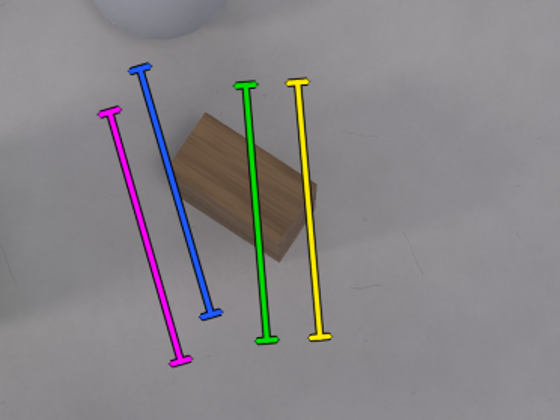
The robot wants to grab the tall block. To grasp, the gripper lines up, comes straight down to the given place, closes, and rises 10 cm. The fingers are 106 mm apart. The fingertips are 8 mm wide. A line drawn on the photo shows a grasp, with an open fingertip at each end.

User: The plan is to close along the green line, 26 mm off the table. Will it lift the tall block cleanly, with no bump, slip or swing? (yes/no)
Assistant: yes
